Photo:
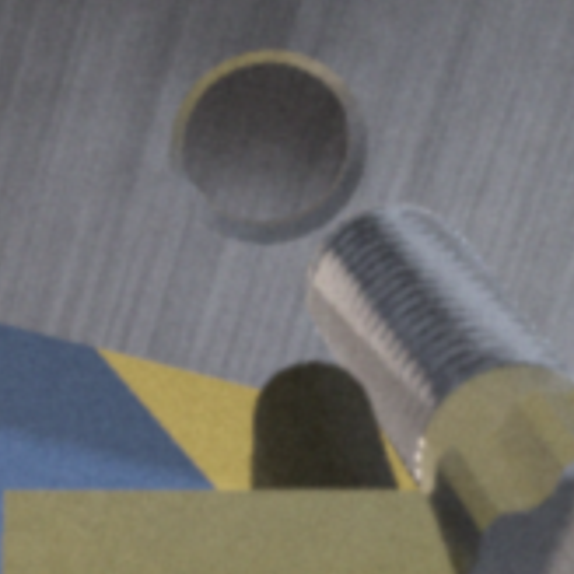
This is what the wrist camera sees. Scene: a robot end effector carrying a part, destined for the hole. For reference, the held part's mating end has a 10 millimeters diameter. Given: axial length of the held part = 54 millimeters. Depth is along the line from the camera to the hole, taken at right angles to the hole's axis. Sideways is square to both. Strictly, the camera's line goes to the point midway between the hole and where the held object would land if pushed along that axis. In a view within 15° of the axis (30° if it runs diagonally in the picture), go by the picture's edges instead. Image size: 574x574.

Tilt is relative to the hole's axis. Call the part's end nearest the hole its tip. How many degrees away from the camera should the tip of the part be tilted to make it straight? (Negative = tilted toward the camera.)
3°
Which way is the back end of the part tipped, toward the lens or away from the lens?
Away from the lens
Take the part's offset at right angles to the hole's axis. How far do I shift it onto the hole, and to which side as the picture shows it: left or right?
3.5 mm to the left
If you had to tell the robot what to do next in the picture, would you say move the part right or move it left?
I'd say move it left.
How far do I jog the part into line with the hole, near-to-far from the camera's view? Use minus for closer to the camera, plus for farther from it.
-1.7 mm
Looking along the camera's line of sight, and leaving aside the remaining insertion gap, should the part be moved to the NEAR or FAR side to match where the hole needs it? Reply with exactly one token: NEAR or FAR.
NEAR
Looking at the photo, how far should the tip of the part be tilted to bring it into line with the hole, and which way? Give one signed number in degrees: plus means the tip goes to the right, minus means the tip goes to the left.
4°
